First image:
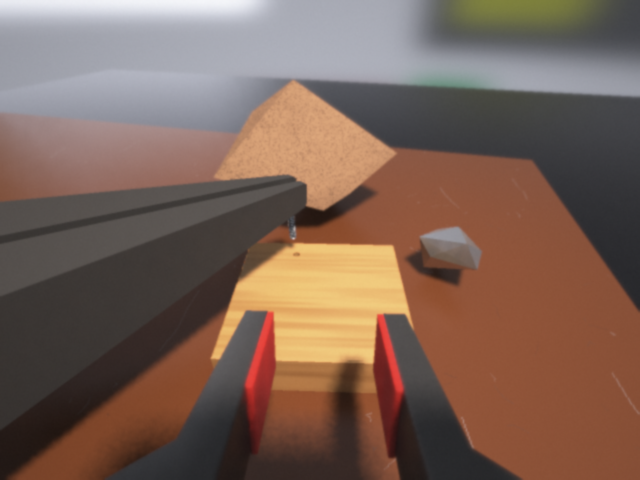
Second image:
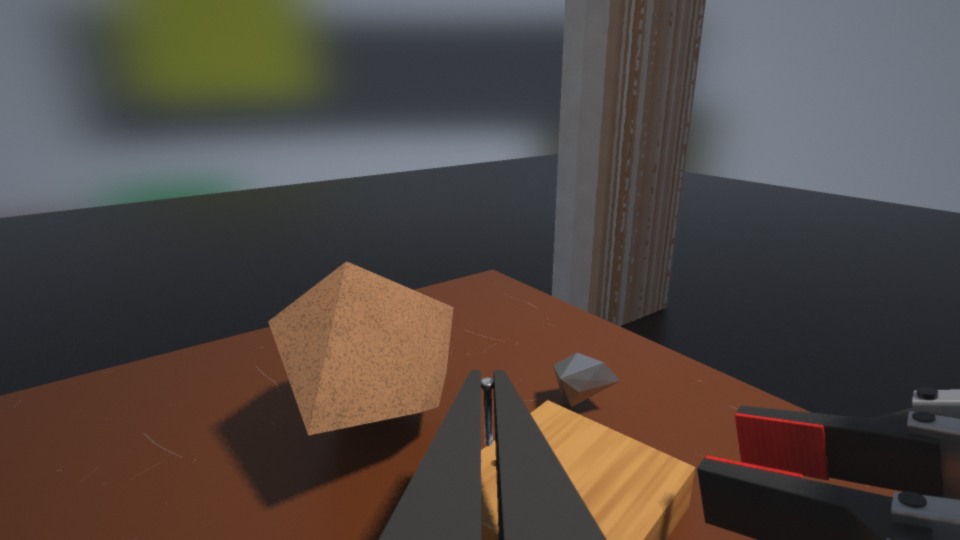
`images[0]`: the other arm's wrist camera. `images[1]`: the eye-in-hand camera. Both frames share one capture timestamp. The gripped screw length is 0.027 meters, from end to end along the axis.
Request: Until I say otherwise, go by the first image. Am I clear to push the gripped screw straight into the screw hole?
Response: No. Tilt the gripped screw's top 2 deg right, pivoting on its tip. Shift the gripped screw 0.12 cm right and 0.21 cm to the near side. Then guide it straight in.
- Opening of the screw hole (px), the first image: x=296, y=254
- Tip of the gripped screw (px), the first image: x=293, y=237
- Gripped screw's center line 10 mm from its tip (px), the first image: x=291, y=219
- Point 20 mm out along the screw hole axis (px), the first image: x=294, y=218
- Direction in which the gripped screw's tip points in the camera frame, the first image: [0.03, 0.82, 0.57]
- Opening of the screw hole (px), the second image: x=495, y=463
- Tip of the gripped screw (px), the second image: x=488, y=443
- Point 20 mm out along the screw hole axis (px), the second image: x=495, y=417
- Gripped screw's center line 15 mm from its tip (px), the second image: x=487, y=409
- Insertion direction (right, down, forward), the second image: [0.00, 0.94, 0.34]
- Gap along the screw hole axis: 0.84 cm
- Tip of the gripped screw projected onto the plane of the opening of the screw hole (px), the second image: x=488, y=462
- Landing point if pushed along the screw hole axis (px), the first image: x=293, y=251
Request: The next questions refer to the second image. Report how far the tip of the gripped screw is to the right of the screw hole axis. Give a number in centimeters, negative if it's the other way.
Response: -0.24
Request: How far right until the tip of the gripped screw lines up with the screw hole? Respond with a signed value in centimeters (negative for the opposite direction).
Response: 0.24
